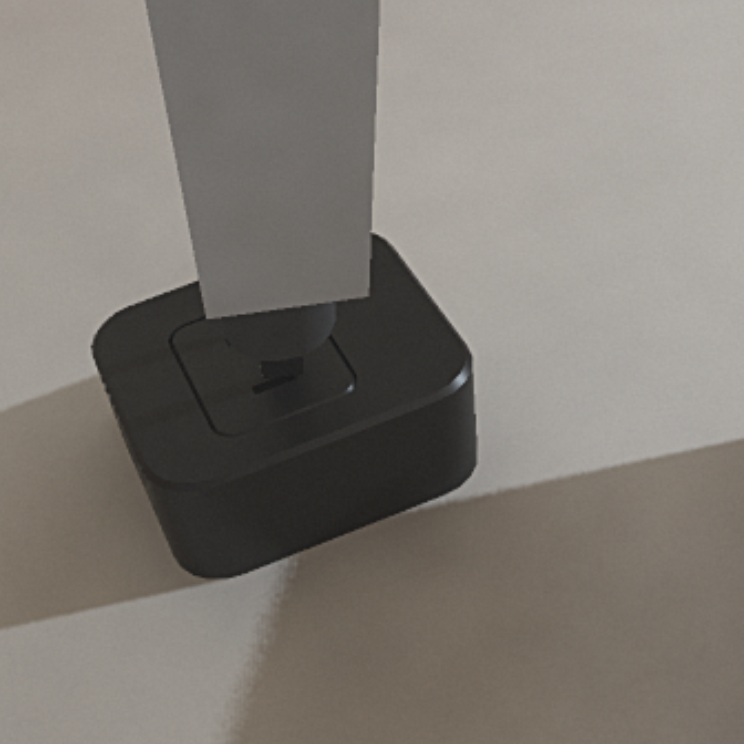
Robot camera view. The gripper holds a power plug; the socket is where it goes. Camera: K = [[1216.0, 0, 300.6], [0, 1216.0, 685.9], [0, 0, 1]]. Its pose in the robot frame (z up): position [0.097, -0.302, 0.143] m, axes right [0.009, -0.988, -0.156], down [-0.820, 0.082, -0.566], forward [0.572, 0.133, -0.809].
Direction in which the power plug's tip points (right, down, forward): [0.03, 0.26, 0.96]
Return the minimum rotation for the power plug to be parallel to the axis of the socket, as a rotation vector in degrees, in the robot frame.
[-7, 20, 0]
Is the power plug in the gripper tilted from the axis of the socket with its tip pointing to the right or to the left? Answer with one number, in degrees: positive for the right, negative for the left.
-3
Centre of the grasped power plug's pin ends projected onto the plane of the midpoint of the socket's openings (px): (280, 350)
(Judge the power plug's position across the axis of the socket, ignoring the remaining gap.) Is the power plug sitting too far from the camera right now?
Yes
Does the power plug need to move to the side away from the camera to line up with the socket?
No
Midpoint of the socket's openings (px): (259, 358)
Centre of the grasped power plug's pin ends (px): (277, 336)
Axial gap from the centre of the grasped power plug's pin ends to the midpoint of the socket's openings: 3 mm
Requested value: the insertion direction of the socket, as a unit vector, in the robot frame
[0.00, 0.00, -1.00]
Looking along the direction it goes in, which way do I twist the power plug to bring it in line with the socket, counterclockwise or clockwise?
Twist it 15° counterclockwise.
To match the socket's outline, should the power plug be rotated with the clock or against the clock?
against
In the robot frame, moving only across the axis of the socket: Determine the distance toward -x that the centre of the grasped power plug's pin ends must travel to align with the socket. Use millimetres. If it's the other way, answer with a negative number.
1
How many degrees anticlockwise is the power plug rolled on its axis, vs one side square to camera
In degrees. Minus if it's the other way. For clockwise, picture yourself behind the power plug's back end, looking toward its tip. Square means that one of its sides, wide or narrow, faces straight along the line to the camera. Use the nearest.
3
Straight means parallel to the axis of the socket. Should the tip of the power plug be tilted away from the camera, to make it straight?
No
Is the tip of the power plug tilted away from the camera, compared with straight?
Yes
